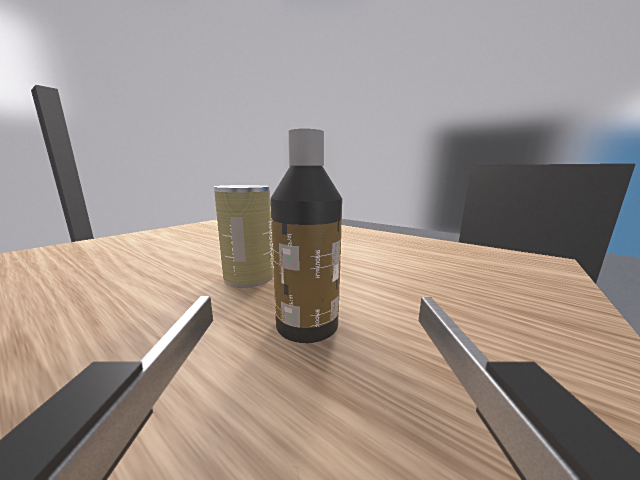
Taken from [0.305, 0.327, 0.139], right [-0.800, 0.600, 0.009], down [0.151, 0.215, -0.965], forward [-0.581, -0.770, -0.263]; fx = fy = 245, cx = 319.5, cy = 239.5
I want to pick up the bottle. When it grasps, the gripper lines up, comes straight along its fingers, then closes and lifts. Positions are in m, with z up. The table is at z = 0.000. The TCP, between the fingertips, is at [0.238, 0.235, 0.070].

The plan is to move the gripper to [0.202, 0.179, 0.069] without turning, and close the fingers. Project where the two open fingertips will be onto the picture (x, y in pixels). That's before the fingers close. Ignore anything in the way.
[242, 264] and [380, 264]

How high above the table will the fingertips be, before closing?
0.069 m

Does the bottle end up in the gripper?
No.
